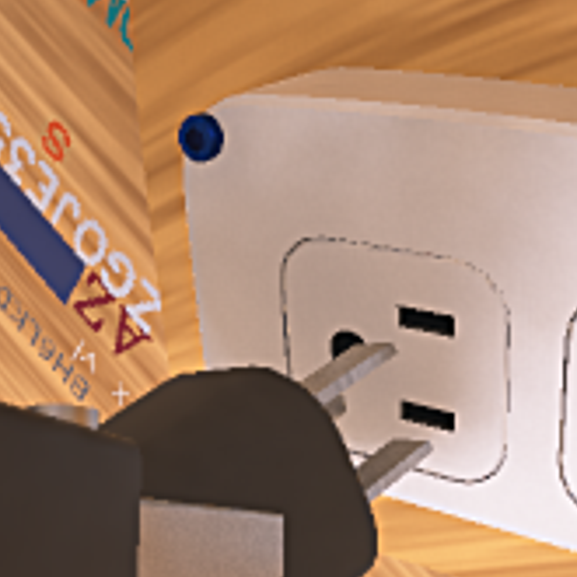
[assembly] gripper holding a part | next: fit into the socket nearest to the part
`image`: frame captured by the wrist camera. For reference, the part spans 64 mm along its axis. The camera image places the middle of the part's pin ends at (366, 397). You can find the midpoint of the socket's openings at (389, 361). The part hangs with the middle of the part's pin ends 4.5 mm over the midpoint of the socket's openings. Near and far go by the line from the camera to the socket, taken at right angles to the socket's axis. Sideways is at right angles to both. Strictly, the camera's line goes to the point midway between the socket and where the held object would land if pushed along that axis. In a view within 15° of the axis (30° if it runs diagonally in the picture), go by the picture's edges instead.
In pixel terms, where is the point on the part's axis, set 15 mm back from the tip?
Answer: (280, 460)
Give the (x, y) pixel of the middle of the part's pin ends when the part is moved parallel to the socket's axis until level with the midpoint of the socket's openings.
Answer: (385, 382)
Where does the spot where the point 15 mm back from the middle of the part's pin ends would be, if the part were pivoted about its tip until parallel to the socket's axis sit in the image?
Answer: (293, 454)
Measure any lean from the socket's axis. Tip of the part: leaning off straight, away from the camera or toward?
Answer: Toward
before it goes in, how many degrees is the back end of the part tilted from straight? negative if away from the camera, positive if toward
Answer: -10°
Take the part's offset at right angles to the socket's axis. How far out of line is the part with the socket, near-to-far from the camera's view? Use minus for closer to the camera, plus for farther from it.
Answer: +3 mm
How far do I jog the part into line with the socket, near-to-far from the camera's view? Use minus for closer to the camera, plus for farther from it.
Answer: -3 mm
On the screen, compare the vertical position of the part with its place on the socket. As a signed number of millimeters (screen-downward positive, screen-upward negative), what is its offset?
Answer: +2 mm
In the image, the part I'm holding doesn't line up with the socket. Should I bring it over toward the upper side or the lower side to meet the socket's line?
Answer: upper
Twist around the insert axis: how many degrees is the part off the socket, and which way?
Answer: 19°, counterclockwise
